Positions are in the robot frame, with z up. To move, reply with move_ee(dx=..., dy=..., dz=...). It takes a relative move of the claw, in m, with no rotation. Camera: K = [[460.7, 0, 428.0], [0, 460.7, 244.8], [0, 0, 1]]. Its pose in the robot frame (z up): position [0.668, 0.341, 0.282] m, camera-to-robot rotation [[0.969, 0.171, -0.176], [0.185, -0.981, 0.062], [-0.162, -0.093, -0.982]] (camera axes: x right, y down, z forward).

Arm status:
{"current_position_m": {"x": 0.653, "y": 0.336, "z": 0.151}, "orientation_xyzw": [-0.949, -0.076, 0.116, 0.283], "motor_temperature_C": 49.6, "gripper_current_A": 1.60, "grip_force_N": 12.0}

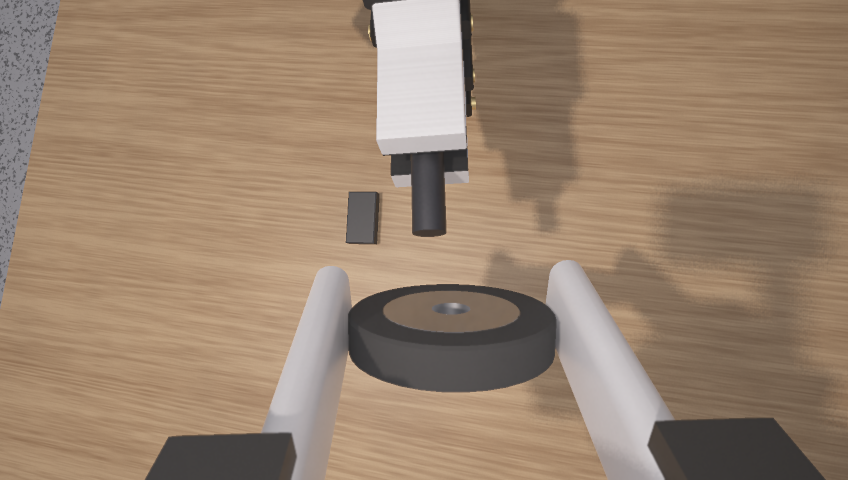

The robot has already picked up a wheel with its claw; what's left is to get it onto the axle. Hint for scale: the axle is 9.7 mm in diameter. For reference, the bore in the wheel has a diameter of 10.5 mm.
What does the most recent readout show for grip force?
12.0 N
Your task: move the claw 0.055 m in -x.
move_ee(dx=-0.055, dy=0.000, dz=0.000)
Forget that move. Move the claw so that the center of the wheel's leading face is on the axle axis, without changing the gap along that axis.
move_ee(dx=-0.005, dy=-0.001, dz=0.001)
